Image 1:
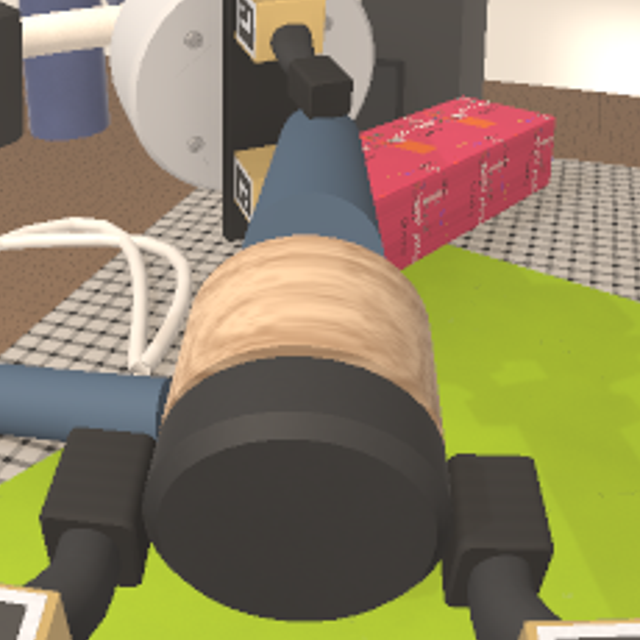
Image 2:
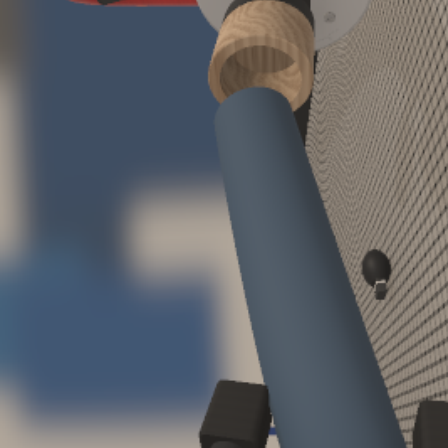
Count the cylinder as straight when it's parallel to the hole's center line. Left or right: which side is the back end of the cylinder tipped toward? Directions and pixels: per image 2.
Right
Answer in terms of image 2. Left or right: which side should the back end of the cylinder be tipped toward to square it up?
Left
